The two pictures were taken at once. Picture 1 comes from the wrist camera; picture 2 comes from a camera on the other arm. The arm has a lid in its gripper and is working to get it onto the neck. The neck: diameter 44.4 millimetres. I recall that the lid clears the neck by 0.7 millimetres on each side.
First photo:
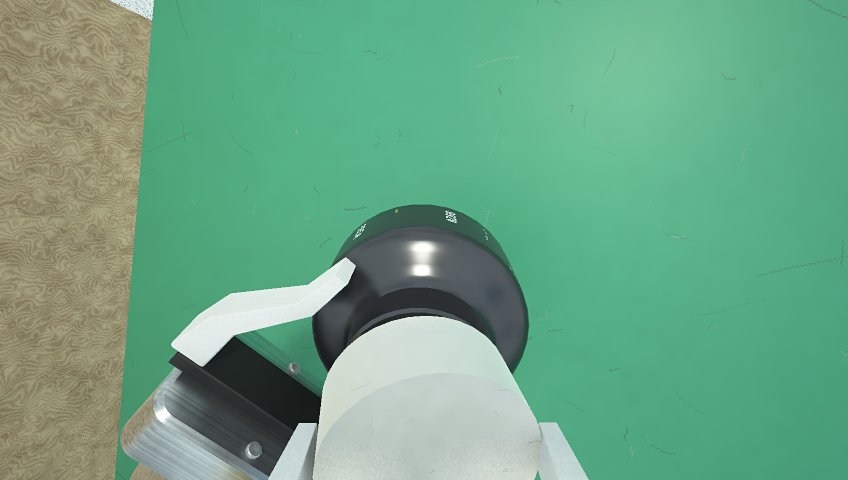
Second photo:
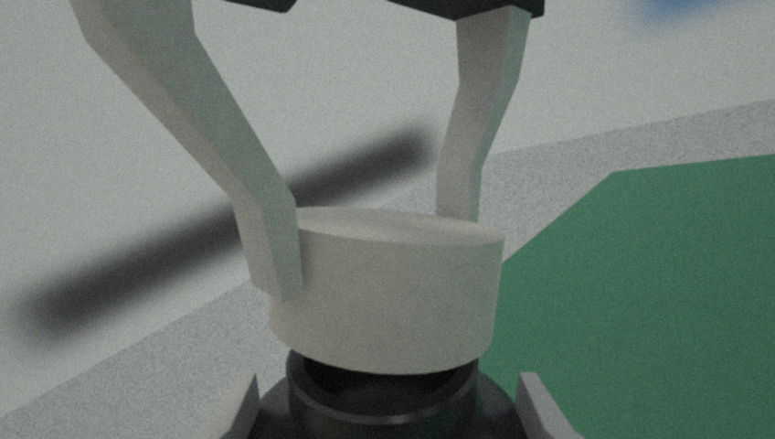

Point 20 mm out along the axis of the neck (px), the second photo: (380, 269)
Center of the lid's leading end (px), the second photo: (380, 316)
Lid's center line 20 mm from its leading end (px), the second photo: (388, 231)
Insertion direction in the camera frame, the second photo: [0.02, 0.97, 0.25]
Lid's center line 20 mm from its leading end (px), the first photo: (430, 460)
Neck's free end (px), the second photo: (382, 348)
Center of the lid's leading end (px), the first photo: (417, 397)
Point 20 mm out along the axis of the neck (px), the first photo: (416, 433)
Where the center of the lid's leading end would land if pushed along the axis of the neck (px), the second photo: (381, 347)
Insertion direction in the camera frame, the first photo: [0.01, -0.35, 0.94]
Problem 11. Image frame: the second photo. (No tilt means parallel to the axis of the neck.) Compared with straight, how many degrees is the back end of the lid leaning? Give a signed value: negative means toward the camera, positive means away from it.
+7°
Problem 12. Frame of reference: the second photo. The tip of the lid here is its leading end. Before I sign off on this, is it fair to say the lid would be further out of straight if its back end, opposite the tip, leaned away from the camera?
Yes
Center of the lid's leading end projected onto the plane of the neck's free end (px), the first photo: (418, 377)
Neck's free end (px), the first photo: (418, 378)
